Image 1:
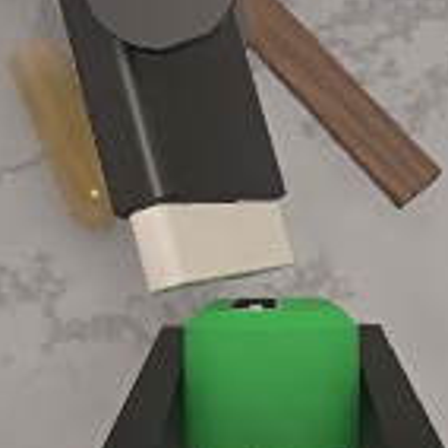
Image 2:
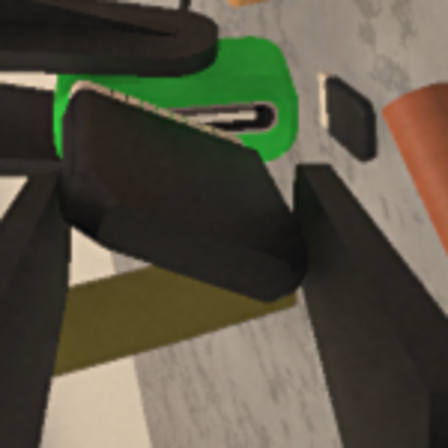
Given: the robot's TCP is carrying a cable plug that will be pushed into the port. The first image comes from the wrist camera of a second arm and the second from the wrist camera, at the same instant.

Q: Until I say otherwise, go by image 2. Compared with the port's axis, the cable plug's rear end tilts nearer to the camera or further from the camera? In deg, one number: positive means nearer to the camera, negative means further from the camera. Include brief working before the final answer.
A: If it were straight, the cable plug would be seen about 36° from end-on
It's seen about 21° from end-on
Its rear end leans 36 - 21 = 15° nearer to the camera, so its leading end points further from the camera
=> 15

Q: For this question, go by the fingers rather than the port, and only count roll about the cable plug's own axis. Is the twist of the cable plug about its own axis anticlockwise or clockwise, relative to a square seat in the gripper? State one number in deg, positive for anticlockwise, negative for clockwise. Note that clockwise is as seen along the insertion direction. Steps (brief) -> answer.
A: Across its leading end, its midline runs from [71, 89] to [239, 151]
Square in the fingers, that would run from [65, 127] to [247, 114]
So it's rolled about 25° clockwise
=> -25

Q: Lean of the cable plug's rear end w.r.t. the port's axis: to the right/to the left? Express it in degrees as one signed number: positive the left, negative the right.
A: -4

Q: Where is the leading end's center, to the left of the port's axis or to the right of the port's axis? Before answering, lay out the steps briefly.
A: Leading end at [156, 121], port at [184, 122]
Gap along the axis ≈ 3.6 mm
Pushed straight in, it lands at [155, 110]
Its miss has a component of 27.5 px to the left
Scale that way ≈ 5.16 px/mm
Offset = 27.5 / 5.16 = 5.3 mm
=> Left

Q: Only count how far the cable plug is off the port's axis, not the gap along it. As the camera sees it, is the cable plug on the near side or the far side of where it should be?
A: the near side

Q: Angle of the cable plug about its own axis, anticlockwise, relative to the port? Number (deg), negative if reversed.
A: -27
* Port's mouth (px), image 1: [255, 302]
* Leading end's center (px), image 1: [229, 278]
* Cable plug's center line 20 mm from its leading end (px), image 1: [191, 139]
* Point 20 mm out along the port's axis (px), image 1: [253, 162]
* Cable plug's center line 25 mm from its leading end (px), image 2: [172, 174]
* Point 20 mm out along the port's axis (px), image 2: [194, 189]
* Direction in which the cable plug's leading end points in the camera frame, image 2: [-0.09, -0.21, 0.97]
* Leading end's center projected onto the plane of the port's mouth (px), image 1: [229, 304]

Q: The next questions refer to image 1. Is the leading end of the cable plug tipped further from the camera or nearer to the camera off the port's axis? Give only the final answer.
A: Nearer

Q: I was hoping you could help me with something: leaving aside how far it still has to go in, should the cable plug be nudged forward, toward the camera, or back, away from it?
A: back

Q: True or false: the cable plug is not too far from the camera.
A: True
